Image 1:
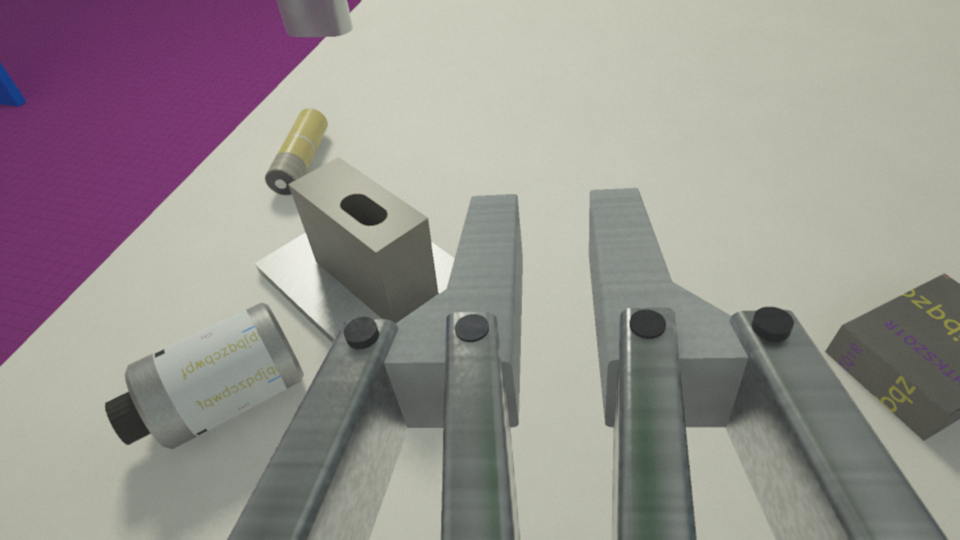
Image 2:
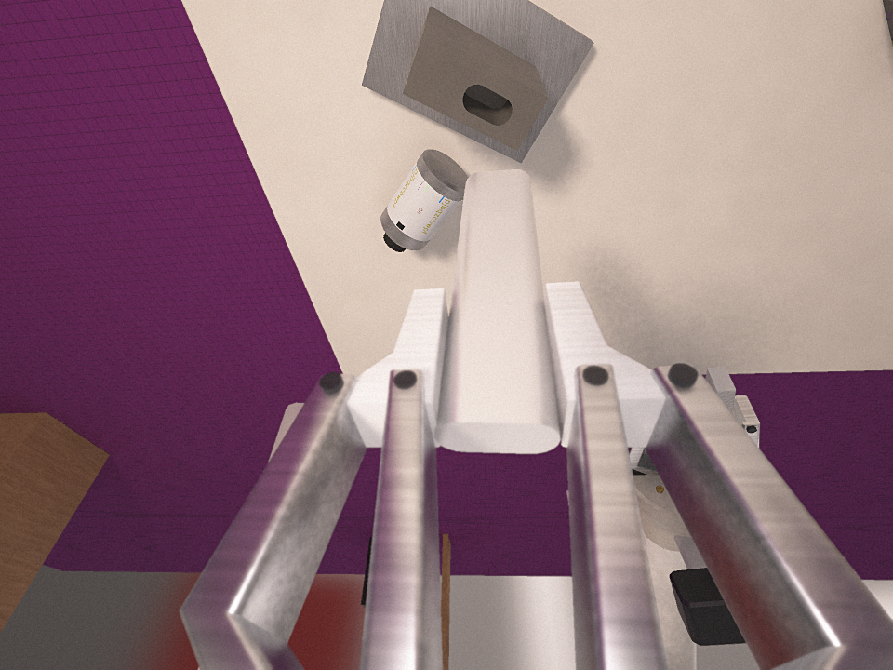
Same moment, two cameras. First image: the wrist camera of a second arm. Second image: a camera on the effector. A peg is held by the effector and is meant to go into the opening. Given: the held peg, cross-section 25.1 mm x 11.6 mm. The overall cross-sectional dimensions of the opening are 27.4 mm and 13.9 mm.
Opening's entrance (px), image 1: [363, 209]
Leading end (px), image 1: [319, 30]
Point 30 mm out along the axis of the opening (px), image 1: [350, 155]
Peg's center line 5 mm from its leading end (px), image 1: [315, 15]
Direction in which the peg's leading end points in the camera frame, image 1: [0.10, 0.72, 0.69]
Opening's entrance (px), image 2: [487, 105]
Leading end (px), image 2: [497, 185]
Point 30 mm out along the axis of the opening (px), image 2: [490, 128]
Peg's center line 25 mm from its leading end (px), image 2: [497, 219]
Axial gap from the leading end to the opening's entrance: 84.4 mm
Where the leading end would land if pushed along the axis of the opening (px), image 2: [487, 105]
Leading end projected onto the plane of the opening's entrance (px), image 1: [363, 209]
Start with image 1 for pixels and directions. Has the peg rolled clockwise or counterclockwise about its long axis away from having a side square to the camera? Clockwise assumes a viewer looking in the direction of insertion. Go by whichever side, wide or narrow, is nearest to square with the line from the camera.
Clockwise
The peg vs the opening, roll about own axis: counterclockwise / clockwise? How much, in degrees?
Counterclockwise, 31°
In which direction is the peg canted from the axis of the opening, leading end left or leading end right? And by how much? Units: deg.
Right, 2°
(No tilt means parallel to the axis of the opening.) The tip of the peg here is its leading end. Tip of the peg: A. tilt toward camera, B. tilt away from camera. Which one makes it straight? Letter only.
B
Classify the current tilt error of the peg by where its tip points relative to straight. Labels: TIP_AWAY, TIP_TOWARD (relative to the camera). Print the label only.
TIP_TOWARD
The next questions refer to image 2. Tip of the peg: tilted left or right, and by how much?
Right by 3°
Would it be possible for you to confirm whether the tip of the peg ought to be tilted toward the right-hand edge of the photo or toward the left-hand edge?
It ought to be tilted toward the left-hand edge.
